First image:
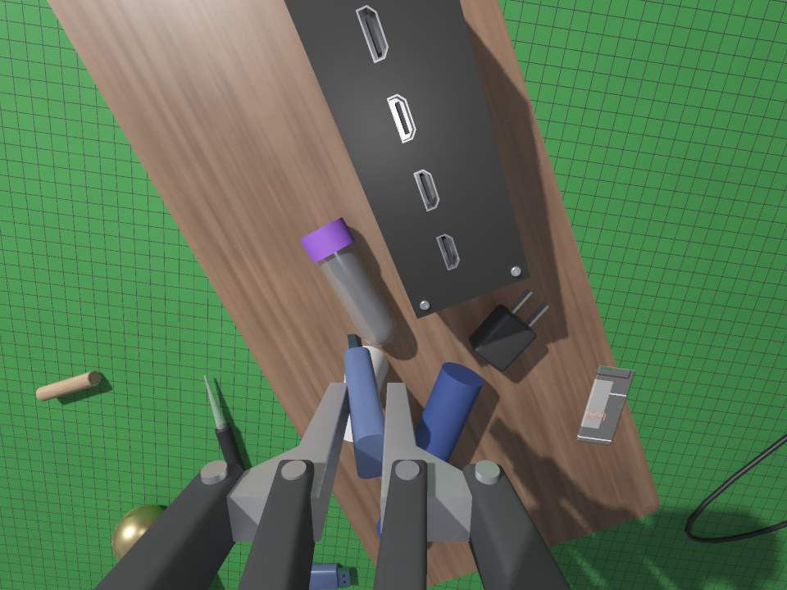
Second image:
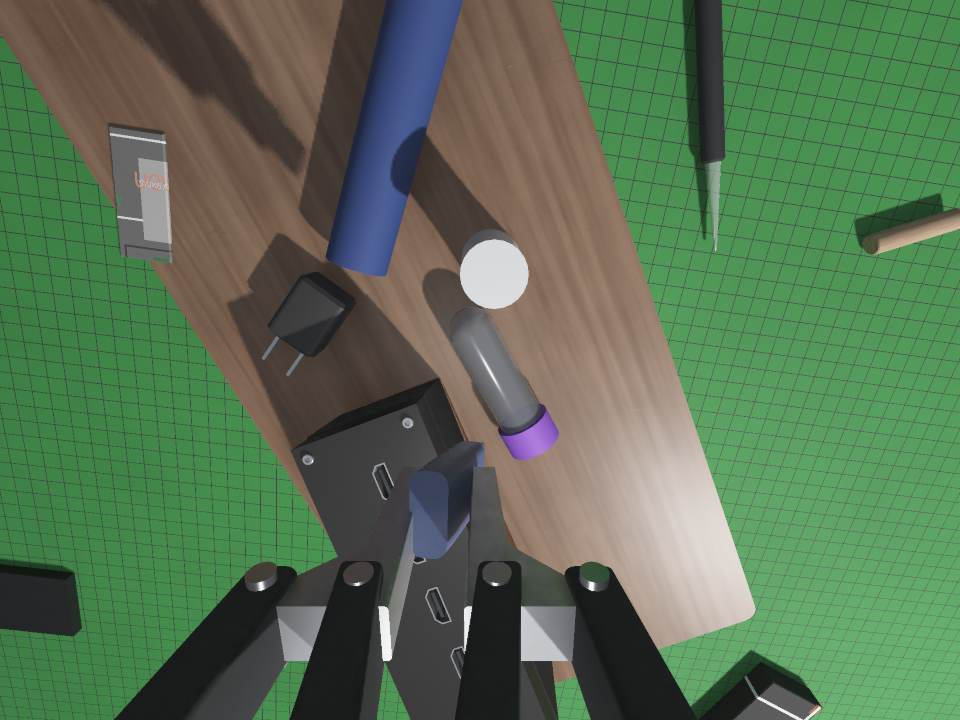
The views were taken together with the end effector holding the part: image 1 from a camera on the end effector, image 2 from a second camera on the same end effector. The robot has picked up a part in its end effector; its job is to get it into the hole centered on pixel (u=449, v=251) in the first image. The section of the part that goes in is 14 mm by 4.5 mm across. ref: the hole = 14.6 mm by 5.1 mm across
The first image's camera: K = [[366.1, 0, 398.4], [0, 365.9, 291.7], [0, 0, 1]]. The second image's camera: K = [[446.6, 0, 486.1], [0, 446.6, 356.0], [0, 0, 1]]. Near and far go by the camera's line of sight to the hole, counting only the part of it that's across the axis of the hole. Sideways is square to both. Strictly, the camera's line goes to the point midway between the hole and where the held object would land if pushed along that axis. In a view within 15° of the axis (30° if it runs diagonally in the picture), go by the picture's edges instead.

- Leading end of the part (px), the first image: [354, 349]
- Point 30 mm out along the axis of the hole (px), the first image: [464, 277]
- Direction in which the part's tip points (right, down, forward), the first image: [-0.21, -0.51, 0.83]
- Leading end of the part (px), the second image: [476, 466]
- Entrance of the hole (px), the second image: [384, 483]
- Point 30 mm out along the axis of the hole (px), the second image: [358, 522]
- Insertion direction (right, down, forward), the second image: [0.06, -0.13, 0.99]
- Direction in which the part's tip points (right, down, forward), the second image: [0.21, 0.01, 0.98]
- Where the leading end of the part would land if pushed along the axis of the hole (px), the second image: [484, 428]
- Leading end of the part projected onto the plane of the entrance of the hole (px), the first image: [359, 302]

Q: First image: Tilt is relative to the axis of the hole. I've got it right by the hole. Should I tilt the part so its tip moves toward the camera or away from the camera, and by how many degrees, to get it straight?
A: Tip away from the camera, 9°

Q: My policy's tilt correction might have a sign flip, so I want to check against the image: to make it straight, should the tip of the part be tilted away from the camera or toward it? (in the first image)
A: The tip should be tilted away from the camera.

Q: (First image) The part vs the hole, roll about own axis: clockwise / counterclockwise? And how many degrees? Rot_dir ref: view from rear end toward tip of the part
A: Clockwise, 21°

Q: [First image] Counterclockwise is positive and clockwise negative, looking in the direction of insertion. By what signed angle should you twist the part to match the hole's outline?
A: +21°

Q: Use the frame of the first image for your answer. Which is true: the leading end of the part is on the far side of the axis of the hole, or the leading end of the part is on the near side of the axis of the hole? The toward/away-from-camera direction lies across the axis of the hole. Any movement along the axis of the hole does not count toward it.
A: Far side

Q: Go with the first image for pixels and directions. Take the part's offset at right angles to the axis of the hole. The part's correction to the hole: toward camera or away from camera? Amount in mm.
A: Toward camera, 15.6 mm.

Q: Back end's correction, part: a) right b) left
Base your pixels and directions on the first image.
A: b

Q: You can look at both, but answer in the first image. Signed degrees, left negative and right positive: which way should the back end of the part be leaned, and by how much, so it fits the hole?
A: -7°

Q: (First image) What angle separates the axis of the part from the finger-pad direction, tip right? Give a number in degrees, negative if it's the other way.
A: -12

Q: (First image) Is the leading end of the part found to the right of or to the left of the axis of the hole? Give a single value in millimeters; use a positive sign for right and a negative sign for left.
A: -41.8

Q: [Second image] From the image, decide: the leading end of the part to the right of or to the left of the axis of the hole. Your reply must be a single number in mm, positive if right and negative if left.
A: +24.7

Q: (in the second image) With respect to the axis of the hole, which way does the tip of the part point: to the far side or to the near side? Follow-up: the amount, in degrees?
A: Far side, 3°

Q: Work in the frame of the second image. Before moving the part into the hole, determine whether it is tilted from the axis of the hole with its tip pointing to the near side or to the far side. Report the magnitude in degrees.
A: Far side, 3°
